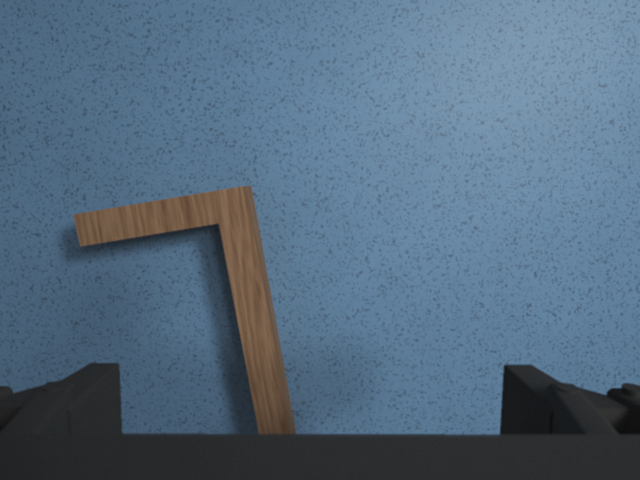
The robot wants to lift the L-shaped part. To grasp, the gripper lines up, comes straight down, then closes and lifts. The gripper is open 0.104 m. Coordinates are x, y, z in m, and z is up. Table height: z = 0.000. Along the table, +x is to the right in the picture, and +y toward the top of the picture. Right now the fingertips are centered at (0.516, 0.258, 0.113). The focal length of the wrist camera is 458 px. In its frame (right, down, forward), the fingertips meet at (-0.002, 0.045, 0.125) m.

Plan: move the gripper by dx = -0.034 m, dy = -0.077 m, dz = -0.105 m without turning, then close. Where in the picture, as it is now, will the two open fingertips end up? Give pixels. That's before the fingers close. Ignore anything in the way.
(146, 449) and (347, 450)

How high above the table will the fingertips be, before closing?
0.008 m

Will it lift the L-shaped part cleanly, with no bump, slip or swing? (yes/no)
yes
